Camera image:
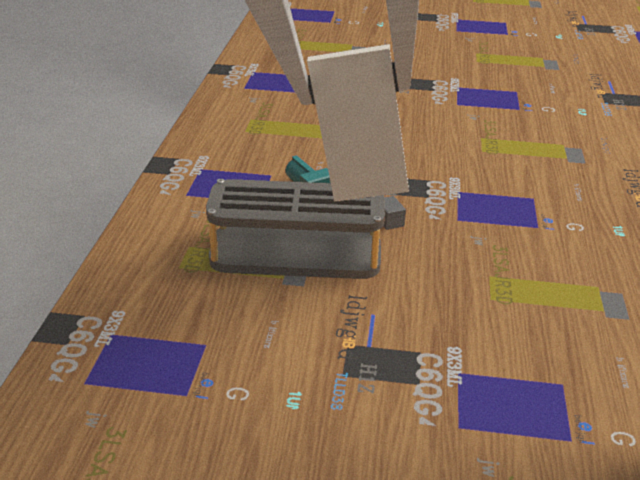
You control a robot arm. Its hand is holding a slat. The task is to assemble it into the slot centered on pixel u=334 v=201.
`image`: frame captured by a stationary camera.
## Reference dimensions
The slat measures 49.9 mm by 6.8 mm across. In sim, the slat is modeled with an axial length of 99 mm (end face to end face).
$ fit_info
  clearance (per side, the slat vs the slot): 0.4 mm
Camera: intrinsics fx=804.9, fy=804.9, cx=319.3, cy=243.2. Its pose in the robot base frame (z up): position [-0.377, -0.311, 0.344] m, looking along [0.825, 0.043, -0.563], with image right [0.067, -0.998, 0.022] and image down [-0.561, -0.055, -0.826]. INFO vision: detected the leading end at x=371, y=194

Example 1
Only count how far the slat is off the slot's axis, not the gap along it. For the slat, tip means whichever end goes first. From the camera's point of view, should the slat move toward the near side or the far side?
Toward the far side.
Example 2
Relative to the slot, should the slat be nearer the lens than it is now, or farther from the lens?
Farther
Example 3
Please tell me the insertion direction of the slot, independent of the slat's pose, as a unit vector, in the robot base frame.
[0.00, 0.00, -1.00]
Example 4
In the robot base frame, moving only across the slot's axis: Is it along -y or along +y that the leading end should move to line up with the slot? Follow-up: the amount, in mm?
25 mm +y
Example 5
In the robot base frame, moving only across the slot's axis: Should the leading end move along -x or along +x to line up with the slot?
+x
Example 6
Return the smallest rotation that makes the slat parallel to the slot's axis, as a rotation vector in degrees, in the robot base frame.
[11, -1, 0]
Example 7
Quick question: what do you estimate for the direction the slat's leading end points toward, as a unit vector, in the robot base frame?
[-0.01, -0.20, -0.98]
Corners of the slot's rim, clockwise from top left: x=299, y=197, x=370, y=200, x=370, y=205, x=298, y=202
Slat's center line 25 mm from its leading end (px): x=366, y=161
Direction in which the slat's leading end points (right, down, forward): [0.18, 0.83, 0.53]
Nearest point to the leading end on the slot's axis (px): x=335, y=175
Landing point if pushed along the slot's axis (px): x=369, y=220
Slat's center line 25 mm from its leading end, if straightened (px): x=373, y=161
